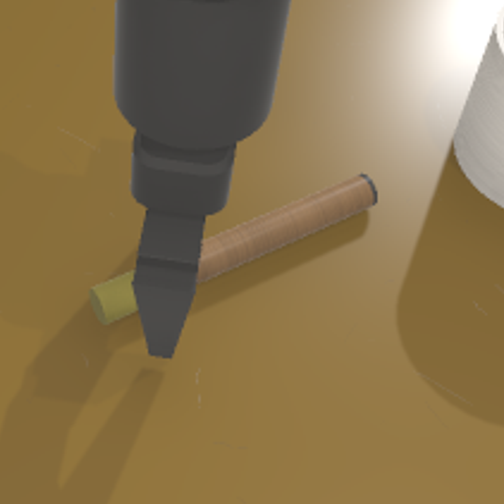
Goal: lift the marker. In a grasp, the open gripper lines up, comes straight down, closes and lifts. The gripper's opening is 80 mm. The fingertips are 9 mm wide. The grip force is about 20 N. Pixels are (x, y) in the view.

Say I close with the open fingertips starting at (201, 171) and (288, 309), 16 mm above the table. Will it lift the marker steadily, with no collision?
No
